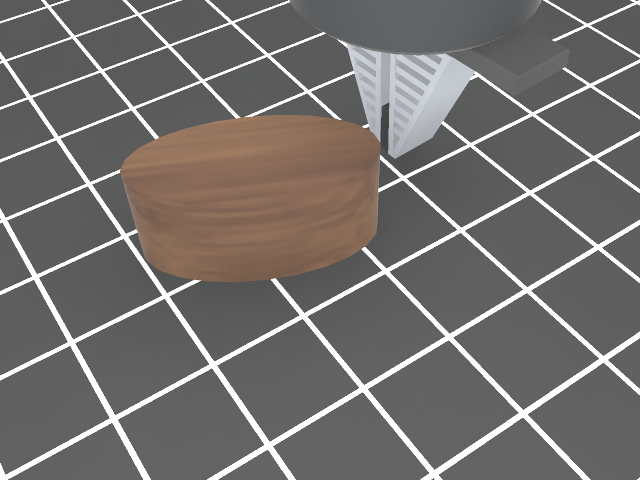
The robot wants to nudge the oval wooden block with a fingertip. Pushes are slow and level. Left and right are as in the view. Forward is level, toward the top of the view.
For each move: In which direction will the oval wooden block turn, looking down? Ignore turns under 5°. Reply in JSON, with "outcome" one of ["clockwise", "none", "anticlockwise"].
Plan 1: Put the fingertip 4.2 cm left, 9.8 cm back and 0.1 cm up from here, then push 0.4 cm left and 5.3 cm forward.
{"outcome": "none"}
